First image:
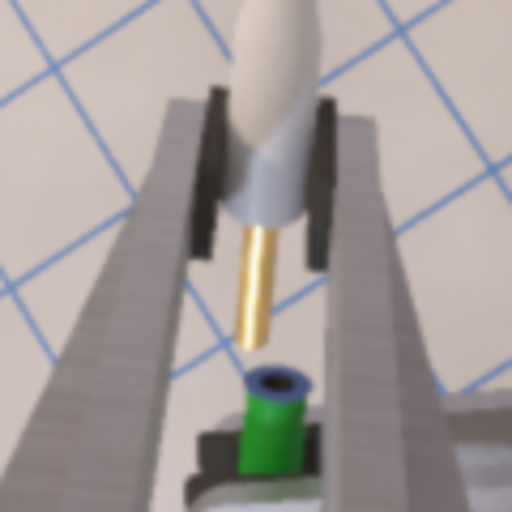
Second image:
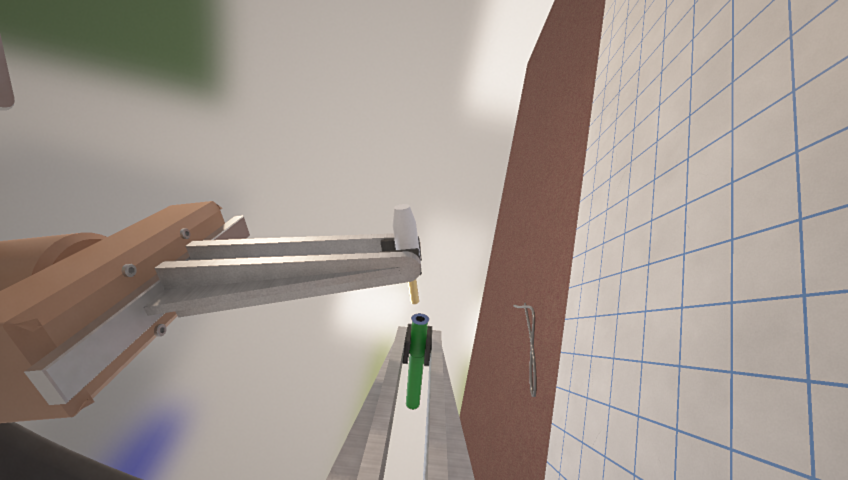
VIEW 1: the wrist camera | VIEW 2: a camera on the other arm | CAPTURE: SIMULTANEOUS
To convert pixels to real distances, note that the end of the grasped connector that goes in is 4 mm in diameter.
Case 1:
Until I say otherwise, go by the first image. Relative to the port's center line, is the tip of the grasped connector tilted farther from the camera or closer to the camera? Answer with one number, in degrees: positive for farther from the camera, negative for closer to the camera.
+10
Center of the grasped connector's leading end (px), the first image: x=251, y=342
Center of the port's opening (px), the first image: x=277, y=383
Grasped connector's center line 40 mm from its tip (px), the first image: x=280, y=22
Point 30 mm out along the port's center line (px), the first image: x=299, y=131
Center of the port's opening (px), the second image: x=420, y=318
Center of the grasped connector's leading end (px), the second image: x=415, y=302
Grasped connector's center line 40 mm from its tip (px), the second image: x=403, y=219
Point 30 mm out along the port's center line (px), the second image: x=425, y=259
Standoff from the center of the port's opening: 6.0 mm
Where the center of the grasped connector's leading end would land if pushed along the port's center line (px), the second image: x=414, y=313
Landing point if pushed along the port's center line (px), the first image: x=247, y=392

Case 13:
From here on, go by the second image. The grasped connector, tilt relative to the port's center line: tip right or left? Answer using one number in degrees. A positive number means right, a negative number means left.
+10

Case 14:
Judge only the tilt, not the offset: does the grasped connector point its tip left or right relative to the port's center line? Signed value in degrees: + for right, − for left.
+10
